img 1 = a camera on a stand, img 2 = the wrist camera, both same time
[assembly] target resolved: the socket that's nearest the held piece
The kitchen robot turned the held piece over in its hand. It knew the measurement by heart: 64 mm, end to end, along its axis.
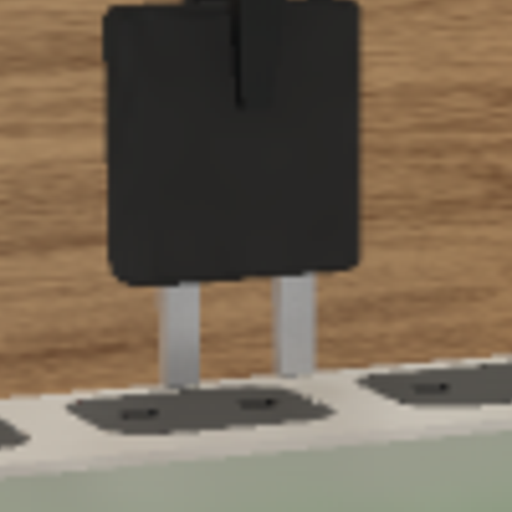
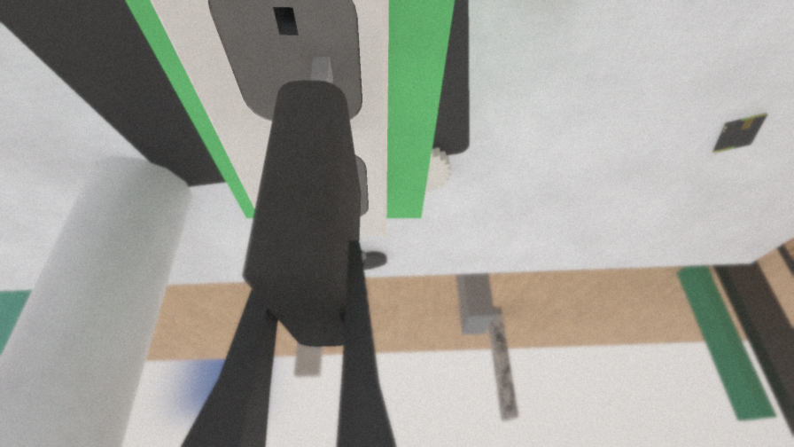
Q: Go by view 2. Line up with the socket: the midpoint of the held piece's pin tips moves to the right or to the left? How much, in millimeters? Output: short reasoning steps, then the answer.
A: Tip at (330, 100), socket at (294, 62)
Gap along the axis ≈ 2.6 mm
Pushed straight in, it lands at (331, 94)
Its miss has a component of 40.1 px to the right
Scale that way ≈ 3.77 px/mm
Offset = 40.1 / 3.77 = 10.6 mm
Answer: 10.6 mm left

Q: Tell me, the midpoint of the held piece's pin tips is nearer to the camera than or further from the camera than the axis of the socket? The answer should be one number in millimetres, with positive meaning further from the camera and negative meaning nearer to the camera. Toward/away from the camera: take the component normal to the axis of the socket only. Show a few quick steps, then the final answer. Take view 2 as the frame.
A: View 2: tip at (330, 100), socket at (294, 62)
View 1: tip at (237, 381), socket at (199, 409)
Let g be the gap along the axis, d the offset away from view 2's camera, and s the offset to the right in view 2
s ≈ 10.6 mm
In view 2 it looks 7.1 mm out along the axis: 0.61 g + 0.79 d - 0.06 s = 7.1
In view 1 it looks 4.8 mm out along the axis: 0.98 g + 0.02 d + 0.2 s = 4.8
Solving: g = 2.6 mm, d = 7.8 mm
Answer: 7.8

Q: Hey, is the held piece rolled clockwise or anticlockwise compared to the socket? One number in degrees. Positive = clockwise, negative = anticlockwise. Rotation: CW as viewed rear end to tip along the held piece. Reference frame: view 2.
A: -2

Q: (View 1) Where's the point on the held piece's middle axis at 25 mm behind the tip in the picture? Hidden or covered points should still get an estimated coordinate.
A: (235, 237)

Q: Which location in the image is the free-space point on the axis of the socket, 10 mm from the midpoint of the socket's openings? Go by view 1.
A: (198, 351)

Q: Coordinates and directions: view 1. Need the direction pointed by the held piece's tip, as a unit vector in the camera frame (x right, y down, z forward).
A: [0.01, 0.93, 0.37]

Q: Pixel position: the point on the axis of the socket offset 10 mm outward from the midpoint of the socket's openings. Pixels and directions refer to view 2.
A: (290, 87)

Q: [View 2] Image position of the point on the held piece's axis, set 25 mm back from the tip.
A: (324, 168)

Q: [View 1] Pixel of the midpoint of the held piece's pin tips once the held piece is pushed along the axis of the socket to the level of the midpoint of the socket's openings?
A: (237, 395)

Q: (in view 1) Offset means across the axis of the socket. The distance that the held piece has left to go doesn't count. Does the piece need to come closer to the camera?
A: Yes.

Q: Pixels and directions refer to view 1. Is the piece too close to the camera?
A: No.

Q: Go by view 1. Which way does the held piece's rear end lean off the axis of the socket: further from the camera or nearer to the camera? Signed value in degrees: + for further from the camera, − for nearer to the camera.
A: 0

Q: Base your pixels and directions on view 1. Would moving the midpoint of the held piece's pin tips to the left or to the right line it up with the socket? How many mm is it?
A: 6.7 mm left

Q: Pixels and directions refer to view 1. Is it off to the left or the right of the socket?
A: right
